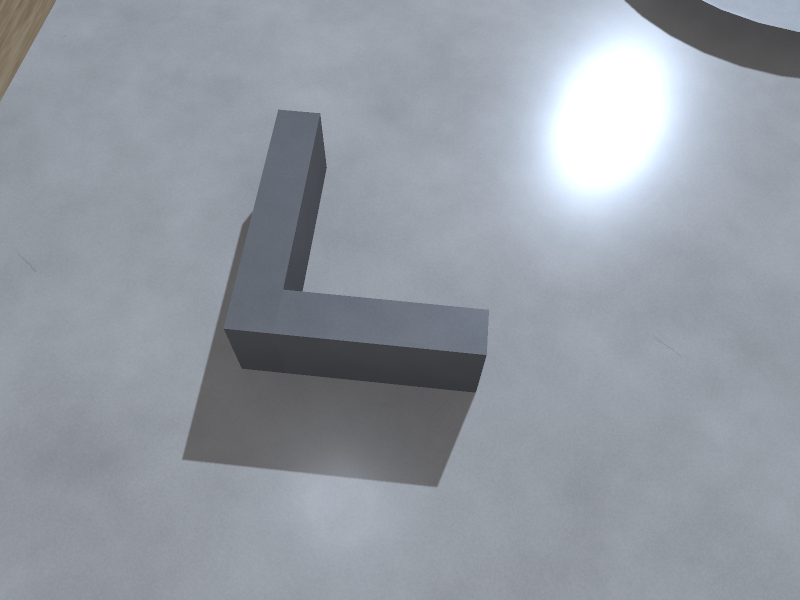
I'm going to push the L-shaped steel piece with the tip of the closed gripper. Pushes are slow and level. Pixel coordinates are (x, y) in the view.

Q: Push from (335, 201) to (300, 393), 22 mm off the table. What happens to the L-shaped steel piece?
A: It slides along with almost no turn.
